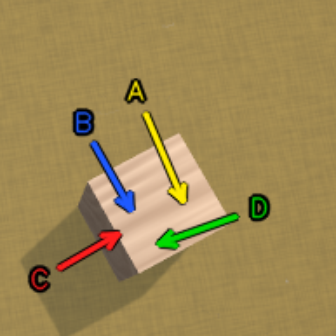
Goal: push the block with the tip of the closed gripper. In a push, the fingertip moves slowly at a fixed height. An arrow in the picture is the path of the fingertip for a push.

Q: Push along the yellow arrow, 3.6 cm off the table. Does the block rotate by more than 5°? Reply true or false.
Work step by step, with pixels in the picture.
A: The push goes from (146, 114) to (183, 200).
In the picture, it goes mostly down.
The center of mass is at (146, 214). Projected to the push's height, it's at (149, 211).
The push's line passes right of the center of mass.
Pushing down, right of the center of mass, turns it clockwise.
Answer: true
